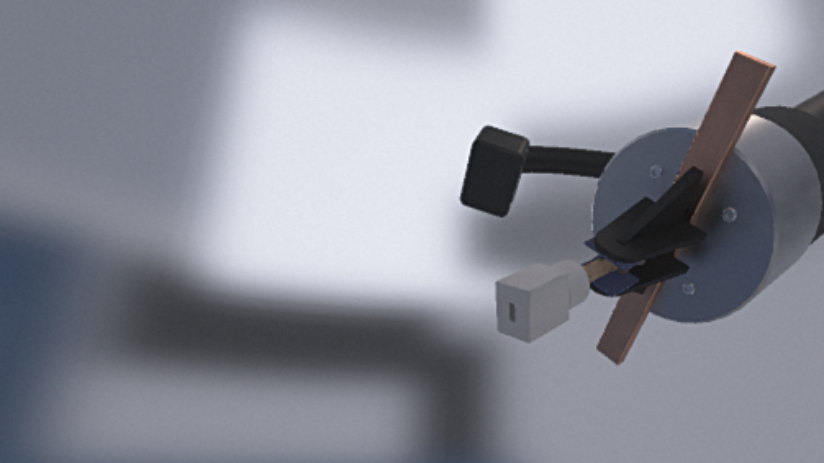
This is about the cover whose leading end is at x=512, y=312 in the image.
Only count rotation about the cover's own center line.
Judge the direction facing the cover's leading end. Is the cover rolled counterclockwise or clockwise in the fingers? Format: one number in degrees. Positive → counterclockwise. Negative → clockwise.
22
